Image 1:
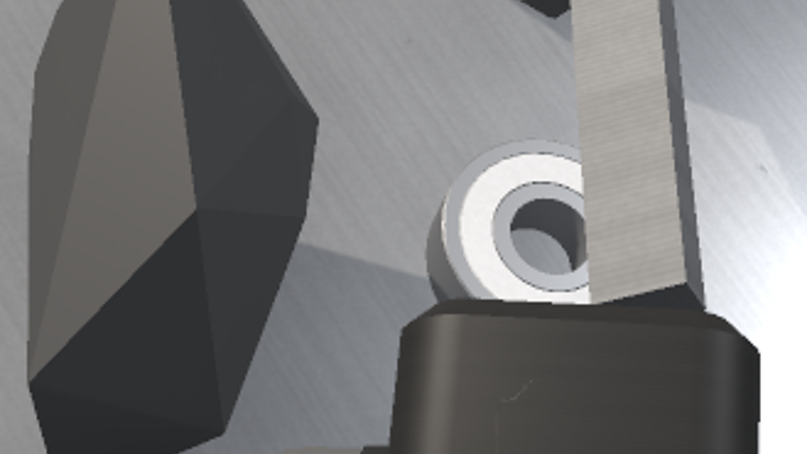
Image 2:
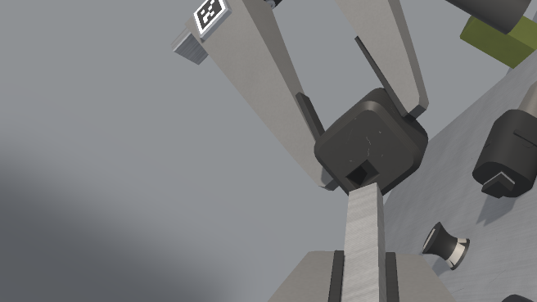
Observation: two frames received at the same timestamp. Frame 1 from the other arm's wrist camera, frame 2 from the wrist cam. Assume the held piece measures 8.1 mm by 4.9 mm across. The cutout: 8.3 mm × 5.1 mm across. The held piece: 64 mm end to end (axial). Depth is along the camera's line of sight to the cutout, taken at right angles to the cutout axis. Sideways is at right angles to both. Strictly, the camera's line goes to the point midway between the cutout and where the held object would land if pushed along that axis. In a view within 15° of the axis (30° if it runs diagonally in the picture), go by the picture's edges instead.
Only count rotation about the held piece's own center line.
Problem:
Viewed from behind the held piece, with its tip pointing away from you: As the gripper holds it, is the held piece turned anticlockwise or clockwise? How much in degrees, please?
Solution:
23 degrees anticlockwise
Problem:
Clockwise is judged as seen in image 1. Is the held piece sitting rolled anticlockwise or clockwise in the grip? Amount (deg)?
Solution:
23 degrees clockwise
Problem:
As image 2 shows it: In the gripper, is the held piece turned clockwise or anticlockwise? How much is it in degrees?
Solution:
23 degrees anticlockwise
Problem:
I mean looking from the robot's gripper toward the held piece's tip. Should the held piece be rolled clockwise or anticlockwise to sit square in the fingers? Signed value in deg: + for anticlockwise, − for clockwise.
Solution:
-23
